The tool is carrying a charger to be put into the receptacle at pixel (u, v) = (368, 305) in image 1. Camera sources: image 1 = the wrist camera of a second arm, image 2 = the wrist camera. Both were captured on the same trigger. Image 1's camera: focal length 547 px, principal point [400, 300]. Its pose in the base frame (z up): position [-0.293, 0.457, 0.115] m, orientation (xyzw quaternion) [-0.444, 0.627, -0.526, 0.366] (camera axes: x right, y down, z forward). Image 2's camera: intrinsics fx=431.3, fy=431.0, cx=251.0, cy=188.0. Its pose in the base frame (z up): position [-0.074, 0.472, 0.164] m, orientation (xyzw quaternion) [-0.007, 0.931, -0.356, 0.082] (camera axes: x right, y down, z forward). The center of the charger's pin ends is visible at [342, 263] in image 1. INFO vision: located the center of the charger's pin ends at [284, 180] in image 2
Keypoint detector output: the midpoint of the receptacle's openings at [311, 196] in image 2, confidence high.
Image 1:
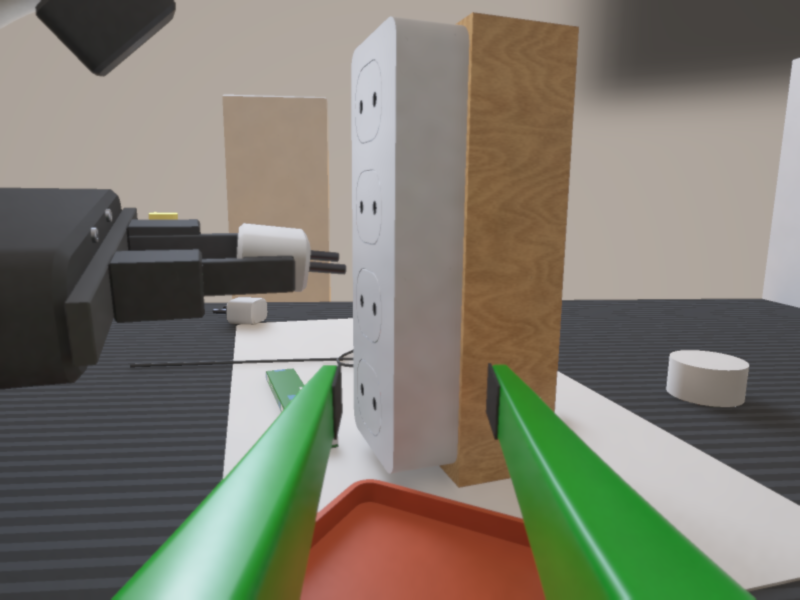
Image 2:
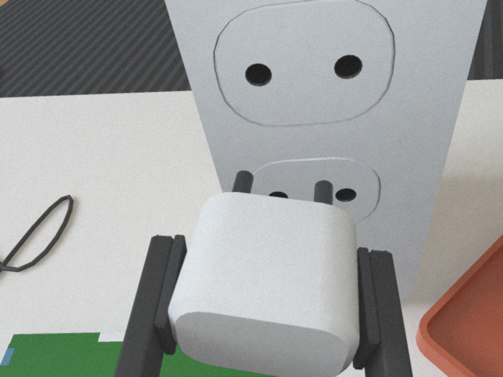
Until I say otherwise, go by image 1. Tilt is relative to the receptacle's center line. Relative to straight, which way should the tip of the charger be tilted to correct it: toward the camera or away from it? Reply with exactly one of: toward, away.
away
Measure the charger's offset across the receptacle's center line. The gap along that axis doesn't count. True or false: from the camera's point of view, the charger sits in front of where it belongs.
False
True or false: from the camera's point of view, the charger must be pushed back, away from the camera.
False
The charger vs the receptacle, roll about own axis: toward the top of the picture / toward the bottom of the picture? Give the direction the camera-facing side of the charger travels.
down
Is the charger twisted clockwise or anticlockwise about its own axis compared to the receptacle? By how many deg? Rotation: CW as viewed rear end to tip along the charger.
clockwise, 10 degrees
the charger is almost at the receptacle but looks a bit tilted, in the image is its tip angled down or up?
its tip is angled down.
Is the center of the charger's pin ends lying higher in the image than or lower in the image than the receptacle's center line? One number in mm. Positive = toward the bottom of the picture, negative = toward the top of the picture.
-18.3
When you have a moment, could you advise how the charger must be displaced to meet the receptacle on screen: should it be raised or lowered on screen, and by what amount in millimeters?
Lowered, 18.3 mm
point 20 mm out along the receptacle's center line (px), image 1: [321, 307]
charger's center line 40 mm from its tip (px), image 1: [244, 255]
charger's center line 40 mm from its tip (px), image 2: [261, 333]
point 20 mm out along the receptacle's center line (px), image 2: [313, 256]
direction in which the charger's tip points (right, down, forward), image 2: [0.15, -0.67, 0.72]
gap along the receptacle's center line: 9.7 mm
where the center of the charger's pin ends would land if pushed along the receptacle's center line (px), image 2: [285, 152]
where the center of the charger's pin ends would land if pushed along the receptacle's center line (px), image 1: [364, 262]
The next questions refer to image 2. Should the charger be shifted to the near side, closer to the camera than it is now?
No
